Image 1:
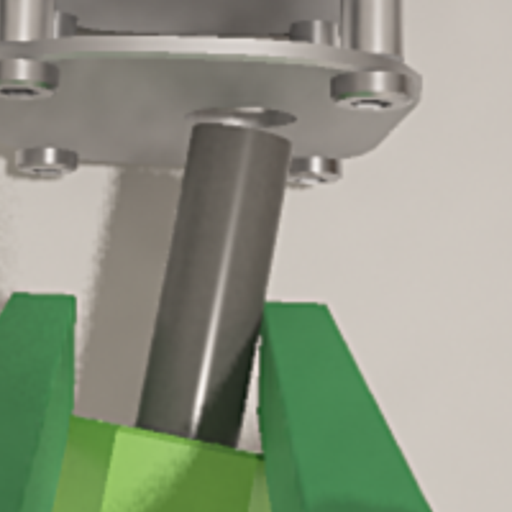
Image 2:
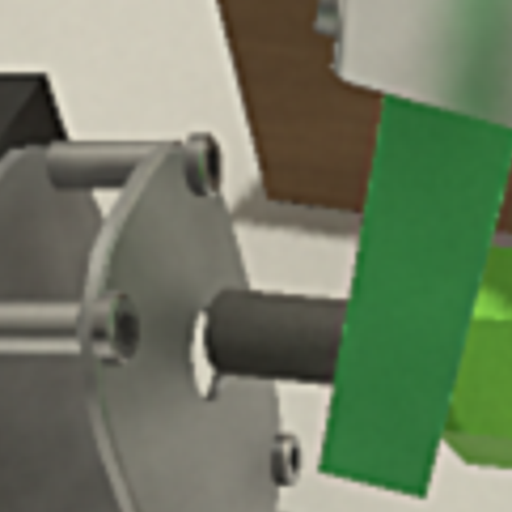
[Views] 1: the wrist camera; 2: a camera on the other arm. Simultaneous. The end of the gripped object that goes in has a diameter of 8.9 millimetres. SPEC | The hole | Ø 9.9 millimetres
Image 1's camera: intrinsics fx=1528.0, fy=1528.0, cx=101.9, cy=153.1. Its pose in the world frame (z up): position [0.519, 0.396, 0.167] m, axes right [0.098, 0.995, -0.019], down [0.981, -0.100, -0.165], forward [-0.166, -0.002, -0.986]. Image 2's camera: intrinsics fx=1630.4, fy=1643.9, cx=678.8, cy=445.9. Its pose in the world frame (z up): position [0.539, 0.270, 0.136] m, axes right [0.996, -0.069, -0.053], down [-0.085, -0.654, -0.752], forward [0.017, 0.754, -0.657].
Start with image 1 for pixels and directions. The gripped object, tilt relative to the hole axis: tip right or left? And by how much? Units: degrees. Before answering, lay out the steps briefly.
Tip at x=242, y=136
30 mm back along its center line: x=177, y=484
If it were straight, that would be at x=234, y=491
The difference has a component of 57.1 px left
At about 12.05 px/mm, that's 57.1 / 12.05 = 4.7 mm
Its back end leans asin(4.7 / 30) = 9° that way, so its tip points right
So: 9 degrees right

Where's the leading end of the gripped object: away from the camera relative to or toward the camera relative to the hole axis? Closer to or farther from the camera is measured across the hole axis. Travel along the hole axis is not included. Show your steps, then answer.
Image 1: tip at x=242, y=136, hole at x=240, y=118
Image 2: tip at x=225, y=331, hole at x=211, y=354
Let g be the gap along the axis, d the offset away from image 1's camera, and s the offset to the right in image 1
s ≈ 0.2 mm
In image 1 it looks 1.6 mm out along the axis: 0.98 g + 0.19 d = 1.6
In image 2 it looks -2.3 mm across the axis (down is positive): 0.74 d - 0.67 s = -2.3
Solving: g = 2.2 mm, d = -2.9 mm
So: Toward

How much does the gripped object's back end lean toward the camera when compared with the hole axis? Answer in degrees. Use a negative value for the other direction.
1

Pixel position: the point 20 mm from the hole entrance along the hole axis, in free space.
x=235, y=345

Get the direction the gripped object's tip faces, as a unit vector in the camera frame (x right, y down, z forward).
[0.20, -0.97, 0.16]

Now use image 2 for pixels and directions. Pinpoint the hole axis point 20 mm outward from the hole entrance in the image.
x=399, y=354

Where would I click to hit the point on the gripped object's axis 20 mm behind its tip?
x=407, y=349

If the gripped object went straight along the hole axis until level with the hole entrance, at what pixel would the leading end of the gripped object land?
x=204, y=331

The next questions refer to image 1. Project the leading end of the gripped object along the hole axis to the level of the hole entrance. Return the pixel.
x=243, y=111

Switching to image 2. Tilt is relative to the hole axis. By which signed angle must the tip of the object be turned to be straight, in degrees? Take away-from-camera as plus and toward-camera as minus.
-7°

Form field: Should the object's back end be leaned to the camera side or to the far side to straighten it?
The back end should be leaned 7° to the far side.

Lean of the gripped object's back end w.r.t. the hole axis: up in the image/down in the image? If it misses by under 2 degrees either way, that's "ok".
Down

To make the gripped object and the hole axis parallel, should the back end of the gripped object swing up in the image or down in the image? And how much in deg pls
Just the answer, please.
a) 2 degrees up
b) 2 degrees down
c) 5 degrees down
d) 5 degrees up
d

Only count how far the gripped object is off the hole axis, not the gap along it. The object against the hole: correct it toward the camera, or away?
away
